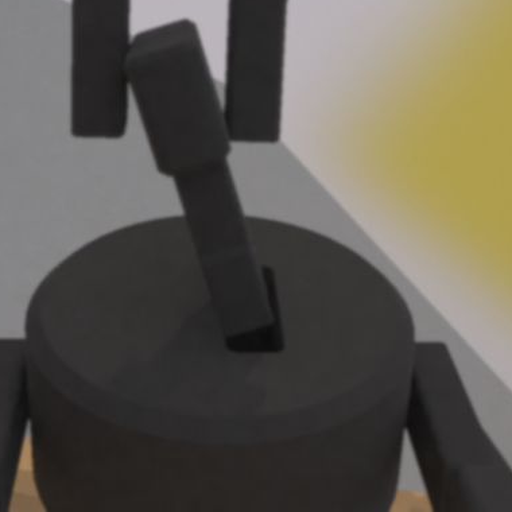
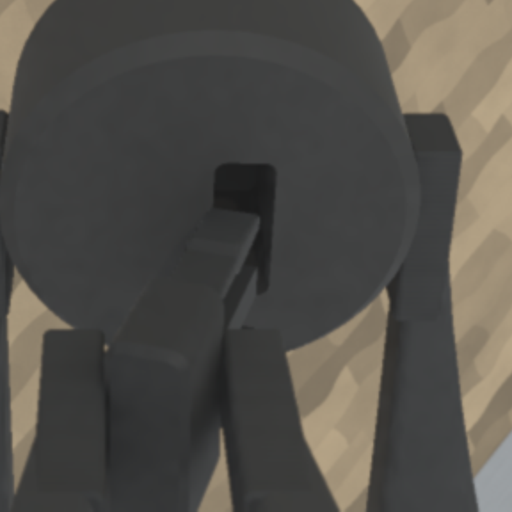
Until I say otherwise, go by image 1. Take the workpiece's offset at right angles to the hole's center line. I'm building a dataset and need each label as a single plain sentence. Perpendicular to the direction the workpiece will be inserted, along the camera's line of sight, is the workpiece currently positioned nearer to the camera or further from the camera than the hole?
It is positioned nearer to the camera.
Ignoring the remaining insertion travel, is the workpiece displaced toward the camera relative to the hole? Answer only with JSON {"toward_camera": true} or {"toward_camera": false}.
{"toward_camera": true}
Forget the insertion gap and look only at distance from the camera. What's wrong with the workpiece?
Too close to the camera.
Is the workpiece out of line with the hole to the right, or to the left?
left
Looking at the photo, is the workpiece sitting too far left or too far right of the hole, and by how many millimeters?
Too far left, 1.0 mm
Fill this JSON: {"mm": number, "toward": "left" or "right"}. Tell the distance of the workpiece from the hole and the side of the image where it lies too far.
{"mm": 1.0, "toward": "left"}
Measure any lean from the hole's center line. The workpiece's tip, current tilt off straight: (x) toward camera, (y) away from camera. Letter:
x
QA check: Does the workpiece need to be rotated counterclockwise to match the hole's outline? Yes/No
No
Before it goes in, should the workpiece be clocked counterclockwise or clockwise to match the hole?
clockwise
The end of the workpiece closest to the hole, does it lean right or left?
It leans right.
